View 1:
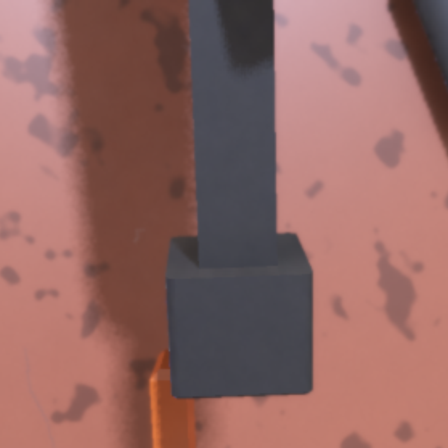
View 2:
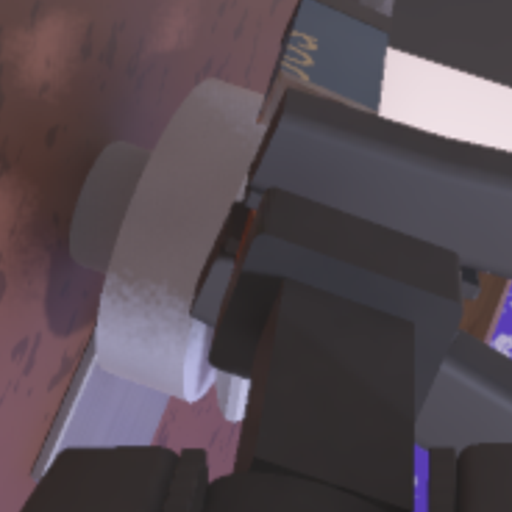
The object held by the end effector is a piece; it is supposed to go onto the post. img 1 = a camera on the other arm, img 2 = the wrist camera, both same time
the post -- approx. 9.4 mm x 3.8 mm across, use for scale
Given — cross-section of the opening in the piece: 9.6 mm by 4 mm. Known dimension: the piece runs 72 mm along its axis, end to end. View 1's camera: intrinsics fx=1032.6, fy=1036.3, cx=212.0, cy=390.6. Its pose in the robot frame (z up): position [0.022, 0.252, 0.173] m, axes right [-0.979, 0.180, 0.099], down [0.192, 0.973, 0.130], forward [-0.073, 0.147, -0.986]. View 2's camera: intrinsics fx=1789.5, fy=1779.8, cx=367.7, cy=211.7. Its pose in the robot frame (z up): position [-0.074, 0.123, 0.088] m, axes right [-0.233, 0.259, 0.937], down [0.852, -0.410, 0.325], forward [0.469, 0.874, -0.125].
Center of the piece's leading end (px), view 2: (340, 281)
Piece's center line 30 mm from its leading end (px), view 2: (325, 435)

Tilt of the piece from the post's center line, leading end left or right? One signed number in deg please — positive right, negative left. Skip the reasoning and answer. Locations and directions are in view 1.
0
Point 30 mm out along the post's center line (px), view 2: (233, 486)
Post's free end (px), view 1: (171, 358)
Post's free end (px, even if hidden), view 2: (269, 329)

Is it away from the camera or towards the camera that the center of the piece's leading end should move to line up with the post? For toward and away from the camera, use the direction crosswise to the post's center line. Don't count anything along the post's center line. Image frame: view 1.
Away

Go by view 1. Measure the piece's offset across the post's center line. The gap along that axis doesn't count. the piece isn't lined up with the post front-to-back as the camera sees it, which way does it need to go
back, away from the camera
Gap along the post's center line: 0.3 mm
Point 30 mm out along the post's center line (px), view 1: (157, 68)

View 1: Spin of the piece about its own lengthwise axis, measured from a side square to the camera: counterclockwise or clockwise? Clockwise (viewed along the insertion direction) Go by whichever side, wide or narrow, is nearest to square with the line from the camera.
Counterclockwise
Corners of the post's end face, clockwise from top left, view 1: (165, 348), (182, 348), (177, 369), (159, 369)
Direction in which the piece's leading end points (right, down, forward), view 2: [0.02, -0.36, 0.93]
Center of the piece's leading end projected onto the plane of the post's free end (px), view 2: (340, 280)
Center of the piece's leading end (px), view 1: (239, 365)
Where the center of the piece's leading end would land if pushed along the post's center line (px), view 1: (239, 368)

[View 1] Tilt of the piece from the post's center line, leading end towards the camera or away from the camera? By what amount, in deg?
Away, 1 deg

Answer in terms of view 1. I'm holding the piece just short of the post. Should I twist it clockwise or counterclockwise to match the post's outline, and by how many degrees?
Clockwise, 4 degrees.

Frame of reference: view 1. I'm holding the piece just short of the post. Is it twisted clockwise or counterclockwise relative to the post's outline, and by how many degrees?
Counterclockwise, 4 degrees.
